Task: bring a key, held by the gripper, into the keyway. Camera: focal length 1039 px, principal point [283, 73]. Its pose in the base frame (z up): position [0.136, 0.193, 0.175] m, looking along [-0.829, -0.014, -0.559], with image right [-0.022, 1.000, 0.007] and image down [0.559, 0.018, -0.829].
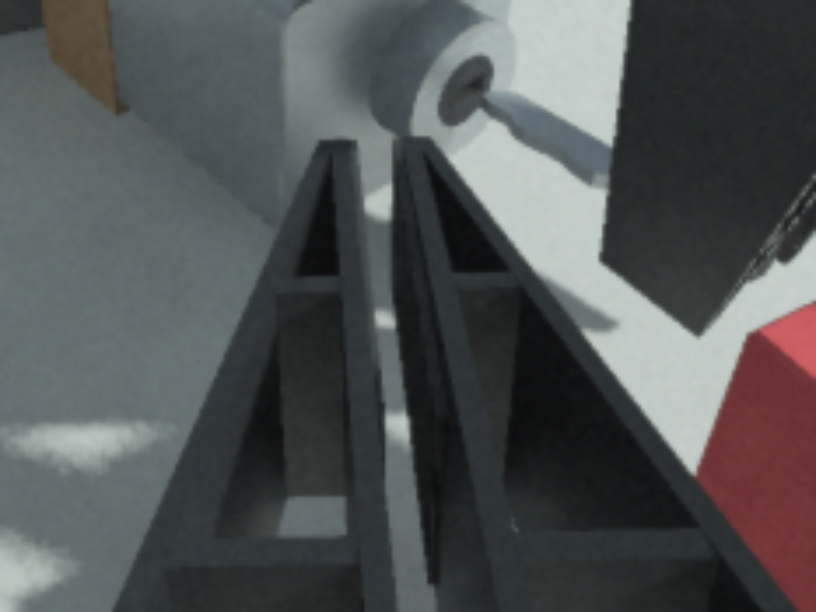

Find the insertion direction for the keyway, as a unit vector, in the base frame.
[-0.76, -0.65, 0.00]
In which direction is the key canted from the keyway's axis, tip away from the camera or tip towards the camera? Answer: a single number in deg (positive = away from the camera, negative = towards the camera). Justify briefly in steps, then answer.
If it were straight, the key would be seen about 61° from end-on
It's seen about 61° from end-on
Its back end leans 61 - 61 = 0°
Final answer: 0
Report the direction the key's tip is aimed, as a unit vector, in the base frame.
[-0.76, -0.65, 0.00]
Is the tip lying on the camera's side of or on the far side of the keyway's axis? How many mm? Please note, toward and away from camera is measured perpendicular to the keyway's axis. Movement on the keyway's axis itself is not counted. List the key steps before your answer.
Tip at [486, 99], keyway at [466, 90]
Gap along the axis ≈ 4.7 mm
Pushed straight in, it lands at [466, 87]
Its miss has a component of 1.5 px towards the camera
Scale that way ≈ 2.89 px/mm
Offset = 1.5 / 2.89 = 0.5 mm
Final answer: camera's side, 0.5 mm
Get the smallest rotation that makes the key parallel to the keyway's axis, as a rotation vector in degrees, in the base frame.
[0, 0, 0]
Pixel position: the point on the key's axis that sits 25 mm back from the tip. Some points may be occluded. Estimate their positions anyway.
[605, 169]
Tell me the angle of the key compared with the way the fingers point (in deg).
84°
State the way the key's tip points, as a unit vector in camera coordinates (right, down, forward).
[-0.64, -0.43, 0.64]
